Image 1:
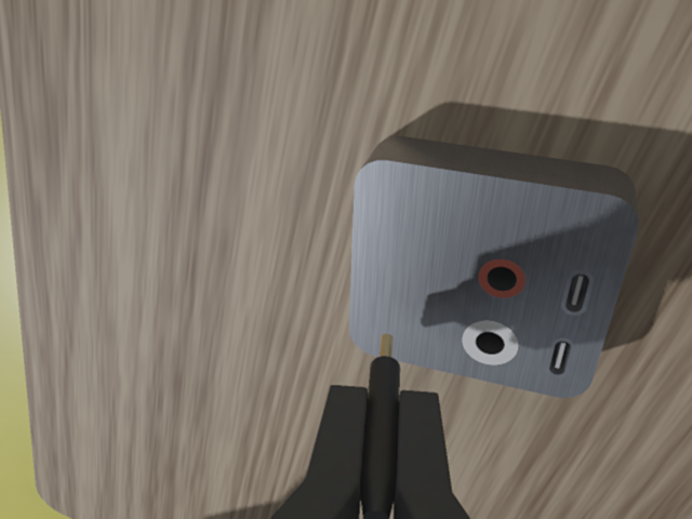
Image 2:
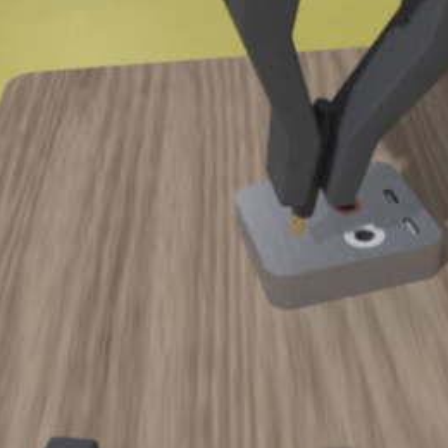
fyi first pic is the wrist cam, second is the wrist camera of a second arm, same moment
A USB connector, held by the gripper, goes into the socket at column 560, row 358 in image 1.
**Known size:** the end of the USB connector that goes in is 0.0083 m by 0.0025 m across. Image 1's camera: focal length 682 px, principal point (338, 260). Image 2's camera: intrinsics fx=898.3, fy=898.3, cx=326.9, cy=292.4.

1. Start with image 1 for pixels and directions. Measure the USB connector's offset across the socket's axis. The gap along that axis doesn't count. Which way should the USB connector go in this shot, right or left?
It should go right.

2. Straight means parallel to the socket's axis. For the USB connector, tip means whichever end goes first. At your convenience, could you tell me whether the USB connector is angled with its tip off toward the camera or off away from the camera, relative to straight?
Toward

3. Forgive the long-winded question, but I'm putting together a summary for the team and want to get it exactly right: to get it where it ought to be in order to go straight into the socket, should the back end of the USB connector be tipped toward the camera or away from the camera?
Toward

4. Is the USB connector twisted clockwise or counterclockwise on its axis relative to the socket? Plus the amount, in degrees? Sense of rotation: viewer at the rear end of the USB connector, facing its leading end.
0 degrees

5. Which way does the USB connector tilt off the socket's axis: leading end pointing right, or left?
Left

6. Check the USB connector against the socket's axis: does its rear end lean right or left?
Right
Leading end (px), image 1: (386, 346)
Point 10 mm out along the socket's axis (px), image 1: (557, 391)
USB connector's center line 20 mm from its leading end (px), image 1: (381, 426)
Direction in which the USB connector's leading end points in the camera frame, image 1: [0.10, -0.64, 0.76]
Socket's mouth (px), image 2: (410, 225)
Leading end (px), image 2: (295, 227)
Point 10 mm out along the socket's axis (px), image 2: (411, 196)
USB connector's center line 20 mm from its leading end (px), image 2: (309, 167)
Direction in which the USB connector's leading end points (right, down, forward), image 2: [-0.21, 0.73, 0.65]
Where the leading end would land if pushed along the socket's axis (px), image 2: (297, 250)
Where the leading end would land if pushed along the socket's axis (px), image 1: (395, 324)

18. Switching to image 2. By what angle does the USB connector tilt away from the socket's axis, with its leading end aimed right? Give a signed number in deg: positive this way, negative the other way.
-14

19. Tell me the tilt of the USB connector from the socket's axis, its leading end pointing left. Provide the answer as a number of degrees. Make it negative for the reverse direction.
+14
